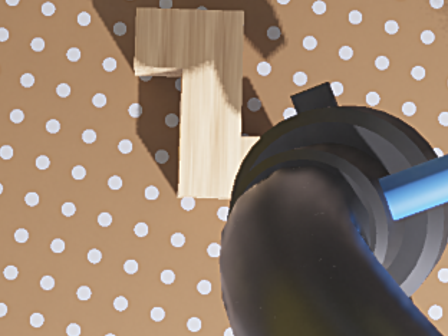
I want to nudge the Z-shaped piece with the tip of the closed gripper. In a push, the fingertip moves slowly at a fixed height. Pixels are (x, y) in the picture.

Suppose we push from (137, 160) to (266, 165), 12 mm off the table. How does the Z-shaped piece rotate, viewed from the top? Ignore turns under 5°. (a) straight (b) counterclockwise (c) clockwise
b
